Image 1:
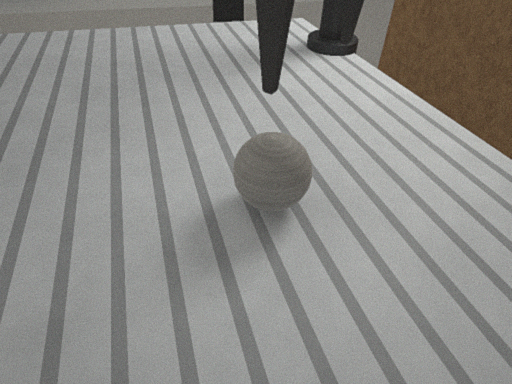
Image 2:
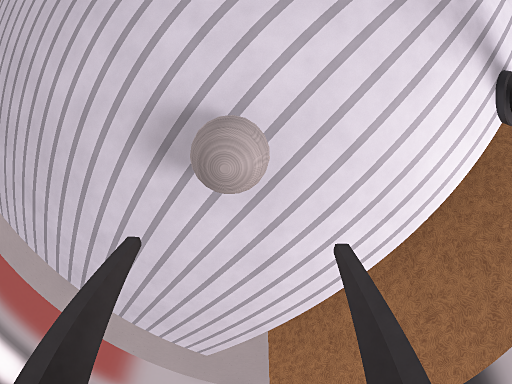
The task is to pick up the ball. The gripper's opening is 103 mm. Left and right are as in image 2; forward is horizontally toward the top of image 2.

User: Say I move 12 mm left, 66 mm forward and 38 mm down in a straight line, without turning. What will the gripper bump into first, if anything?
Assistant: Nothing
